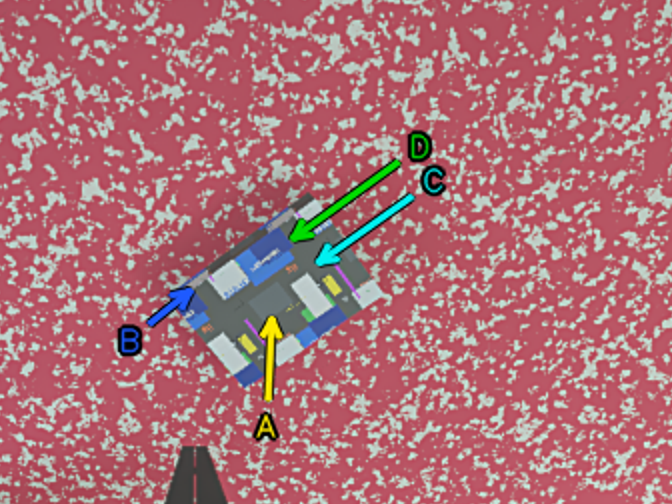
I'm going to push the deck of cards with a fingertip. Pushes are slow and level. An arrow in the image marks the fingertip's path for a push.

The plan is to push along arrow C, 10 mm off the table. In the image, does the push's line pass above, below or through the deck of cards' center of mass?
Through it

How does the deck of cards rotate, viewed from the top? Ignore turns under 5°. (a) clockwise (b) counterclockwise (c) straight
c
